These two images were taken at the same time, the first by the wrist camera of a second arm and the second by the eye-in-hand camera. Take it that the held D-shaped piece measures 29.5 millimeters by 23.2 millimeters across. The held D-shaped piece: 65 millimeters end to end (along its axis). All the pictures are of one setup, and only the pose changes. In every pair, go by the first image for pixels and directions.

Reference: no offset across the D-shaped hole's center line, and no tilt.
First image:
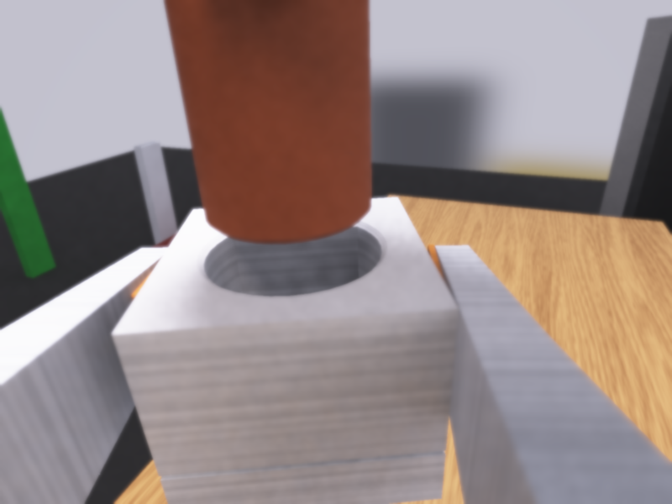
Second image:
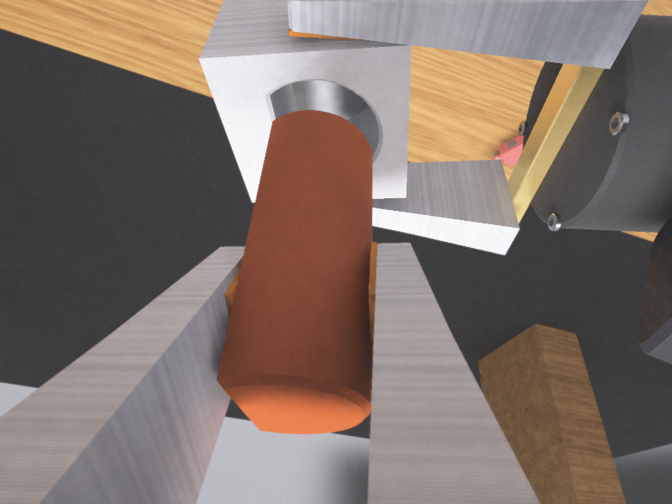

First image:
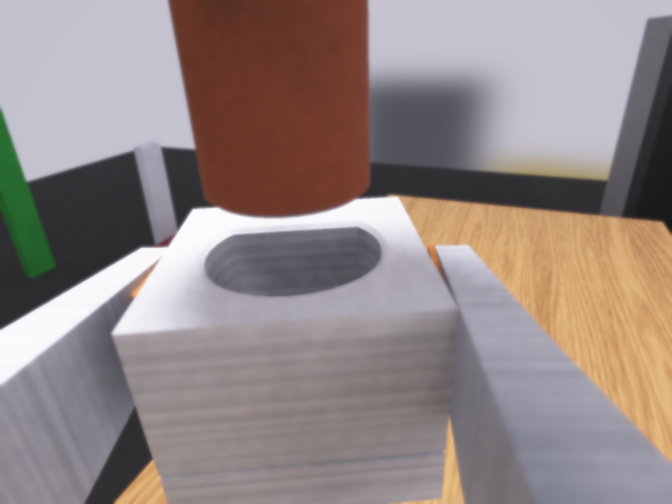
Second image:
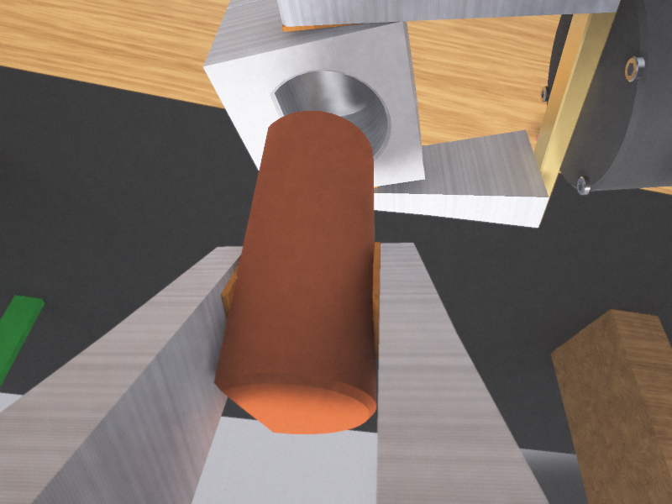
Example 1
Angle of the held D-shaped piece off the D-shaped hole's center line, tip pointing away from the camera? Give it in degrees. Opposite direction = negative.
0
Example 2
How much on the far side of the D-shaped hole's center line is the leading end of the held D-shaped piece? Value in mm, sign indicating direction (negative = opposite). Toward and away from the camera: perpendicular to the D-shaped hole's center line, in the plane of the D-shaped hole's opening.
2
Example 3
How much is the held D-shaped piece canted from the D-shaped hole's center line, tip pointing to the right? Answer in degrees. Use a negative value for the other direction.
0
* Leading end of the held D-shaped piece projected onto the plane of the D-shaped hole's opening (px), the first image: (293, 242)
